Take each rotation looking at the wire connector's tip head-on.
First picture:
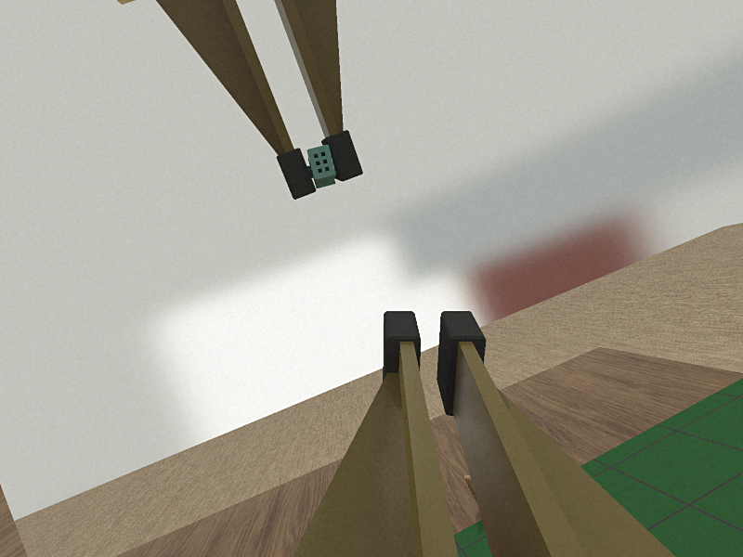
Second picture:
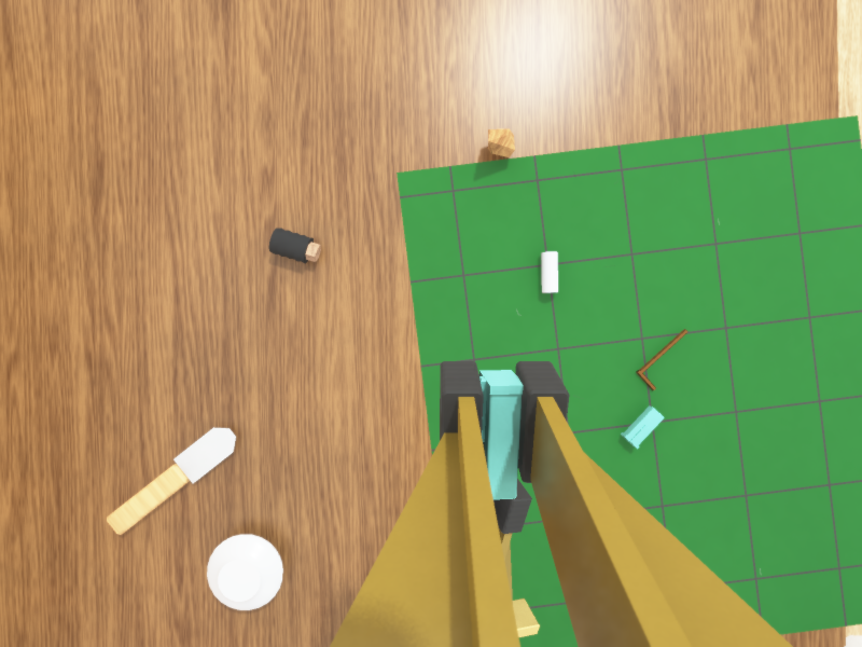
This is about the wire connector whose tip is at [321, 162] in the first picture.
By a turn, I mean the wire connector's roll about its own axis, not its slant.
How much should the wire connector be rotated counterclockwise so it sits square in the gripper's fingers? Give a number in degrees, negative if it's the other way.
6
